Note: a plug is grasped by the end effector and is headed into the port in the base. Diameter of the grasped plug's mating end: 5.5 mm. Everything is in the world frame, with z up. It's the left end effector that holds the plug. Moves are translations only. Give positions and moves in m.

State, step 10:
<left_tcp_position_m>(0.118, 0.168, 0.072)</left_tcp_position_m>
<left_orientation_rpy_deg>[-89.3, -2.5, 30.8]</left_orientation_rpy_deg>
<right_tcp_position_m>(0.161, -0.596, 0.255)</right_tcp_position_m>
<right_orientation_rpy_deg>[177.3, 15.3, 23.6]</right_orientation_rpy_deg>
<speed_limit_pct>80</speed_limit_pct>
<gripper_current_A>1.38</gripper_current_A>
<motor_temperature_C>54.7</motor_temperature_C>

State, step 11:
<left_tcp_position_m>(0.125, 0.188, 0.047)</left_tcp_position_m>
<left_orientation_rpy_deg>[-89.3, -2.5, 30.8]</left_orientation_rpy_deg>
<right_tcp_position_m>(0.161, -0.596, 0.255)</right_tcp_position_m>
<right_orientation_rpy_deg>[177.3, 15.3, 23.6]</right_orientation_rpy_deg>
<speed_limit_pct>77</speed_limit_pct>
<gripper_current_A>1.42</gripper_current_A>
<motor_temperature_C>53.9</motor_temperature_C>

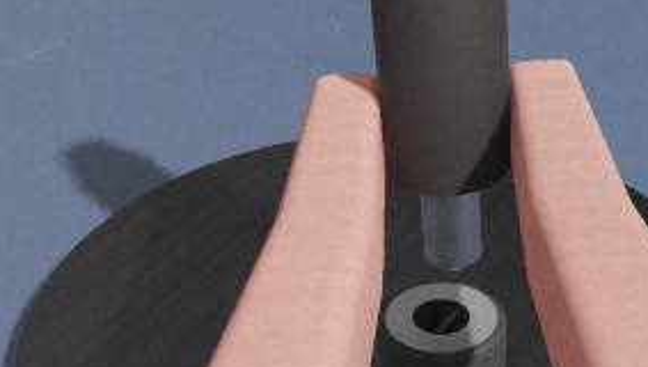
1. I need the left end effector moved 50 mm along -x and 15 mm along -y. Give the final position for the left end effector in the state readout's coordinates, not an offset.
(0.075, 0.173, 0.047)
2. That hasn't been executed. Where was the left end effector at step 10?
(0.118, 0.168, 0.072)
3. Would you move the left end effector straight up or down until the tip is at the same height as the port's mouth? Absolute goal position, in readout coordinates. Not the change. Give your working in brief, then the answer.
Now at (0.125, 0.188, 0.047)
Move by (0.000, 0.000, -0.006)
x: 0.125 + 0.000 = 0.125
y: 0.188 + 0.000 = 0.188
z: 0.047 - 0.006 = 0.041
So: (0.125, 0.188, 0.041)
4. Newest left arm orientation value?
[-89.3, -2.5, 30.8]
